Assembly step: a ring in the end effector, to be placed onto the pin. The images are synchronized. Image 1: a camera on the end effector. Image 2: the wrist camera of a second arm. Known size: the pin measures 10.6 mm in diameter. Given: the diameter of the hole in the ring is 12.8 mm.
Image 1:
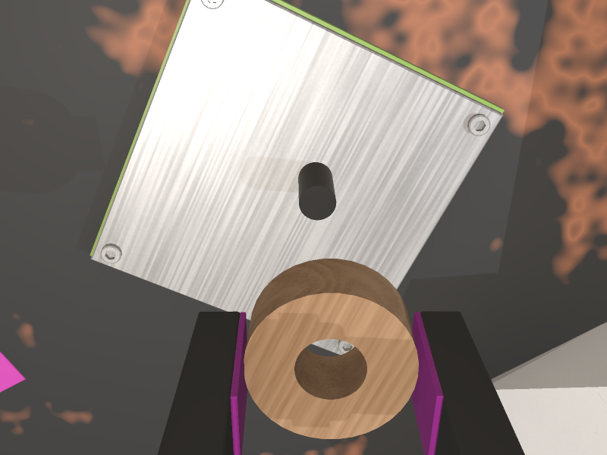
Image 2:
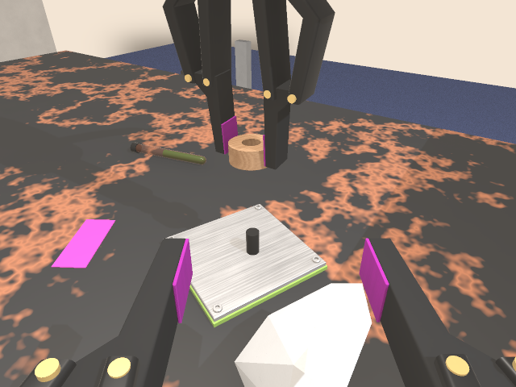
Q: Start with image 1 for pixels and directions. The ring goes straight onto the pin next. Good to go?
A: Yes. It's lined up and straight, so slide it straight on.

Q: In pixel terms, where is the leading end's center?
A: (329, 329)

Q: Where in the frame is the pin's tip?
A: (317, 203)

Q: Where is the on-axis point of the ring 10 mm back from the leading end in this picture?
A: (330, 358)

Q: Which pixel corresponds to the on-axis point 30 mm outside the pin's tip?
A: (322, 251)

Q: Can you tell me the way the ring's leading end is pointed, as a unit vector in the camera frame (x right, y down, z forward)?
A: [0.02, -0.39, 0.92]

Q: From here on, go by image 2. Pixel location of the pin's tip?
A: (252, 231)

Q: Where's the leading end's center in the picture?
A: (251, 160)

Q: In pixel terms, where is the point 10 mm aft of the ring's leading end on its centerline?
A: (251, 147)

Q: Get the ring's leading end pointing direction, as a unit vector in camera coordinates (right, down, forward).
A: [0.01, 0.86, 0.50]

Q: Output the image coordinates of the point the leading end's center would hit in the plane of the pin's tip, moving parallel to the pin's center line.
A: (252, 232)

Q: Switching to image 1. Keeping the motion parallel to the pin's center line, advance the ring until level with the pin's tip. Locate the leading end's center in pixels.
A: (317, 203)

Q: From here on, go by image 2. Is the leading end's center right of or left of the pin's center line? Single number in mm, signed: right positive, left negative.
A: 0.0
